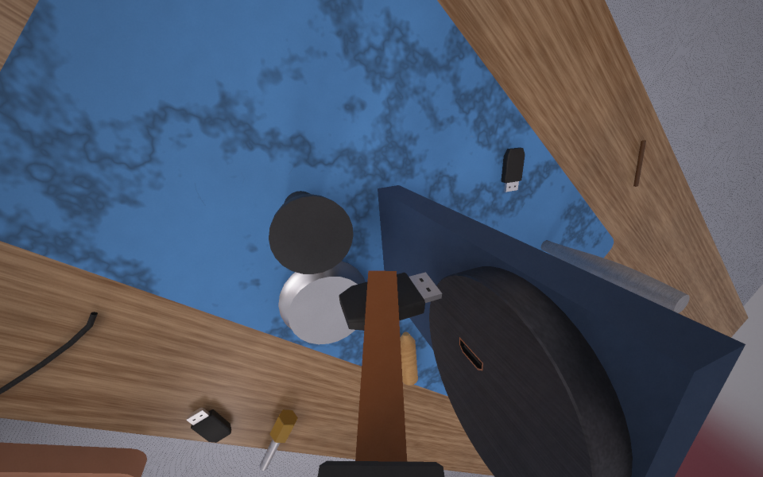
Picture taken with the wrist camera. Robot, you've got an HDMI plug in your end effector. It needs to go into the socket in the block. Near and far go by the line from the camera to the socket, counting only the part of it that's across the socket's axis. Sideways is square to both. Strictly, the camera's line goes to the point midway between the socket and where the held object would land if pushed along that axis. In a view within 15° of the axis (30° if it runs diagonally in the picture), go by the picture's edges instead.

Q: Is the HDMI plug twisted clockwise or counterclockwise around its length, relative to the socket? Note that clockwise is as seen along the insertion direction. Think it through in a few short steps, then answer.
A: Across its tip, its midline runs from [425, 275] to [442, 297]
Matched to the socket, that would run from [425, 278] to [442, 294]
So it's rolled about 12° clockwise
Answer: clockwise

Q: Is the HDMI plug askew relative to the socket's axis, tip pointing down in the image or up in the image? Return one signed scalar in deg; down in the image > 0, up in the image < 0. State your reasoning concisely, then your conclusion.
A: Tip at [433, 286]
30 mm back along its center line: [366, 305]
If it were straight, that would be at [366, 305]
The difference has a component of 0.0 px up in the image
At about 2.57 px/mm, that's 0.0 / 2.57 = 0.0 mm
Its tail end leans asin(0.0 / 30) = 0° that way
Answer: 0
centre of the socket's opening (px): [470, 355]
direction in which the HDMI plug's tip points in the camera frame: [0.94, -0.20, 0.29]
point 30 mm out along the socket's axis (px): [403, 380]
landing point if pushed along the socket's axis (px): [447, 282]
